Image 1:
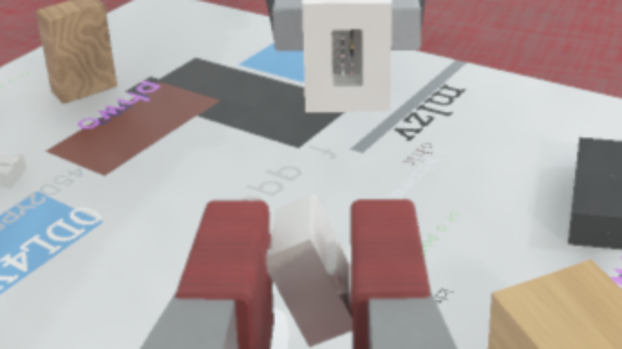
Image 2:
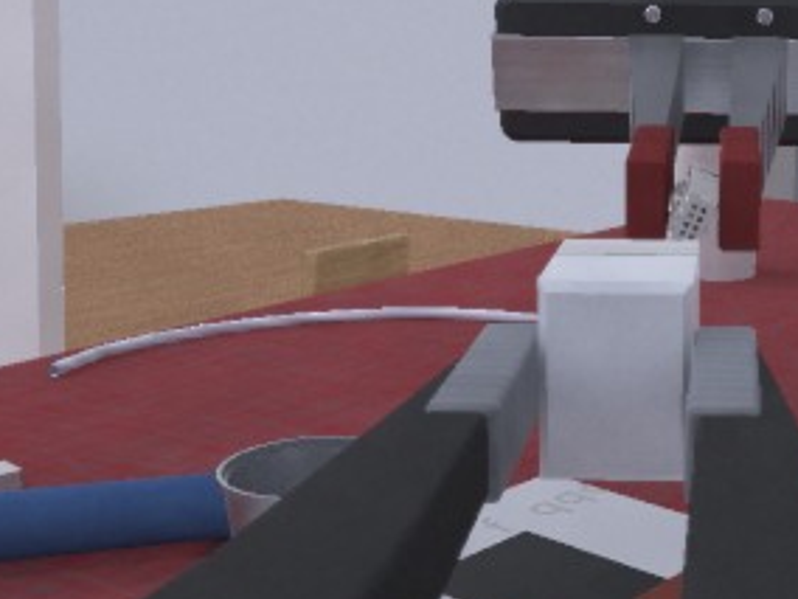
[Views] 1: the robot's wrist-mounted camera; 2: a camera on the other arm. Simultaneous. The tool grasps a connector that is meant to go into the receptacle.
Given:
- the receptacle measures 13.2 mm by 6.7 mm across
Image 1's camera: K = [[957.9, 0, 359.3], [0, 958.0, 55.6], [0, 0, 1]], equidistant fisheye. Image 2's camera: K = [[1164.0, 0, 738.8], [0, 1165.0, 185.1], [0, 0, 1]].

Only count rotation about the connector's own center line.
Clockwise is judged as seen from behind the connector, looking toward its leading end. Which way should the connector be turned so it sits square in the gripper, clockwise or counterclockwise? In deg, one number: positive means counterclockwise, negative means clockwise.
-24

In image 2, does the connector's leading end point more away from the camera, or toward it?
toward

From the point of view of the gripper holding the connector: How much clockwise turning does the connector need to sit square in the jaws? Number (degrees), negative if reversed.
24

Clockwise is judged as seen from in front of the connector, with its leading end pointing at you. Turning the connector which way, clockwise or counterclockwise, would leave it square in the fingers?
counterclockwise

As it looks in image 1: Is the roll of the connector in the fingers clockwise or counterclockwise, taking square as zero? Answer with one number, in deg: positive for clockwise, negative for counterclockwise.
-24
